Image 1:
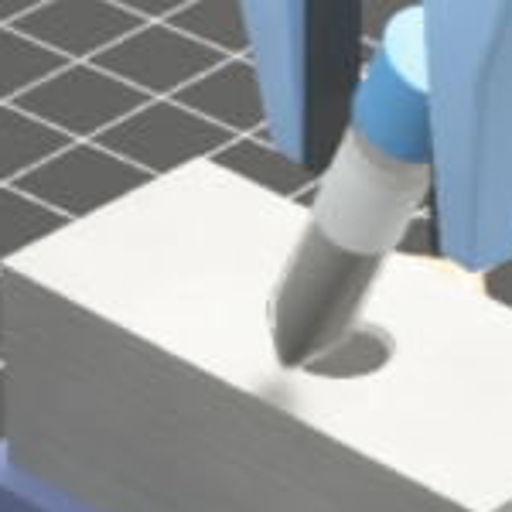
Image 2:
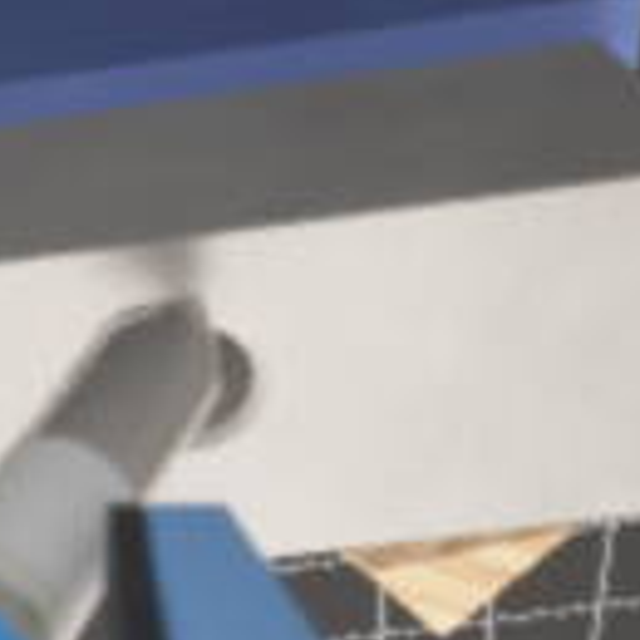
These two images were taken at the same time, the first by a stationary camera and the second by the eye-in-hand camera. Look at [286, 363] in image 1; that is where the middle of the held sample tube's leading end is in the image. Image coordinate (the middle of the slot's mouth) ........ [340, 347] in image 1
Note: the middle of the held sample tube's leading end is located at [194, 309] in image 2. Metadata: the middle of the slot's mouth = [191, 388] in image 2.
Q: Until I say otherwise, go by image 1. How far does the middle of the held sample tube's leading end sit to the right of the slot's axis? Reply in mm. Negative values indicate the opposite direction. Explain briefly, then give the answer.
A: Tip at [286, 363], slot at [340, 347]
Gap along the axis ≈ 1.9 mm
Pushed straight in, it lands at [286, 376]
Its miss has a component of 53.8 px to the left
Scale that way ≈ 8.14 px/mm
Offset = 53.8 / 8.14 = 6.6 mm
Answer: -6.6
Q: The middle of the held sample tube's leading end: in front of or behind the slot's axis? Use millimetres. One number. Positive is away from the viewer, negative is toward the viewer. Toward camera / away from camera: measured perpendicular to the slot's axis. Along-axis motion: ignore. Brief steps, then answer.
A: Image 1: tip at [286, 363], slot at [340, 347]
Image 2: tip at [194, 309], slot at [191, 388]
Let g be the gap along the axis, d the offset away from image 1's camera, and s the offset to the right in image 1
s ≈ -6.6 mm
In image 1 it looks -2.0 mm out along the axis: 0.84 g + 0.54 d = -2.0
In image 2 it looks 1.9 mm across the axis (right is positive): 0.55 d - 0.83 s = 1.9
Solving: g = 1.8 mm, d = -6.5 mm
Answer: -6.5
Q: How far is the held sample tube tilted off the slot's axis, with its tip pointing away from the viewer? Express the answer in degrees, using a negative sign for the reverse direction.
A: 20
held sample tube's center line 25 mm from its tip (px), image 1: [347, 241]
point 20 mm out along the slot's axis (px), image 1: [341, 208]
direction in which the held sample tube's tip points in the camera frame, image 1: [-0.32, 0.62, 0.72]
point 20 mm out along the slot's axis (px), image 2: [225, 522]
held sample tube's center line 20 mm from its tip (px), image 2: [112, 430]
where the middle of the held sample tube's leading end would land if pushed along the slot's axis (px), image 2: [190, 298]
